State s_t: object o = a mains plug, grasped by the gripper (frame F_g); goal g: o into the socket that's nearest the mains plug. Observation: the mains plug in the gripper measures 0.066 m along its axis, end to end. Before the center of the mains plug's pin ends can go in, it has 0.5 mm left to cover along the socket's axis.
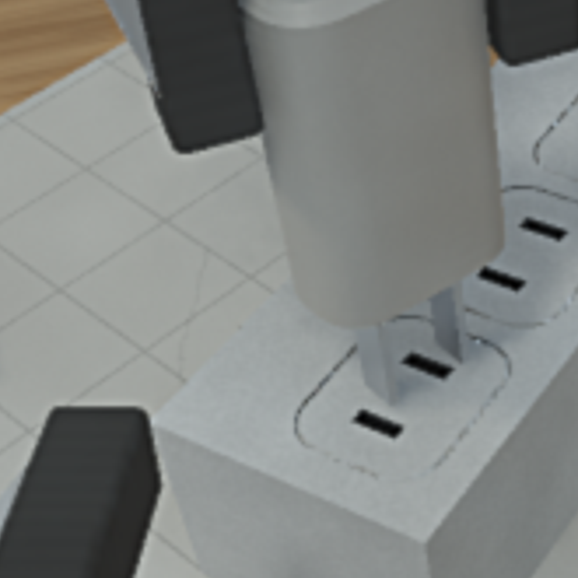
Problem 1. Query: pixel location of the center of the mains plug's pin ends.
(418, 374)
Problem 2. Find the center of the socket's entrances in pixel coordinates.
(403, 394)
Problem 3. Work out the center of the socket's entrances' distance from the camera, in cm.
23.1 cm
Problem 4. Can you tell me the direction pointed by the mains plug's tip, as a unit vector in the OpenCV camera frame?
[0.05, 0.69, 0.72]
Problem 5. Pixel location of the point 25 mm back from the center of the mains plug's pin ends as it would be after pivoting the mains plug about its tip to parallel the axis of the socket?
(397, 241)
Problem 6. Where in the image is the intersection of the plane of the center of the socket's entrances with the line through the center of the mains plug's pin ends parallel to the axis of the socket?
(418, 376)
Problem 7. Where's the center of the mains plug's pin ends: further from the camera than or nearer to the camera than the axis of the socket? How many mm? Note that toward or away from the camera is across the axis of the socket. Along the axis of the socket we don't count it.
3 mm further
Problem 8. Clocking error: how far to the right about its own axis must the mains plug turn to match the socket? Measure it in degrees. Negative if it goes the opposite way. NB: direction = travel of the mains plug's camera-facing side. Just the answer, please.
+20
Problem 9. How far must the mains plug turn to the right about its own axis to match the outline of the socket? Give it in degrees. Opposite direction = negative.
+20
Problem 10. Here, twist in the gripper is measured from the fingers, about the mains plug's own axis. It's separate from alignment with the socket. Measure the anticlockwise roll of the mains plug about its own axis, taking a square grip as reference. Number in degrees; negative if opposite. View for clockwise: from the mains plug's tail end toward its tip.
+18
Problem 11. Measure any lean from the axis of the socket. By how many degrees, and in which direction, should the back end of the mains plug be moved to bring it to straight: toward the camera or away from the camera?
3°, toward the camera
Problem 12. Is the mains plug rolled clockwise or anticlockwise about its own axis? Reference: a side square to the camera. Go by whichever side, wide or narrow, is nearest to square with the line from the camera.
Anticlockwise
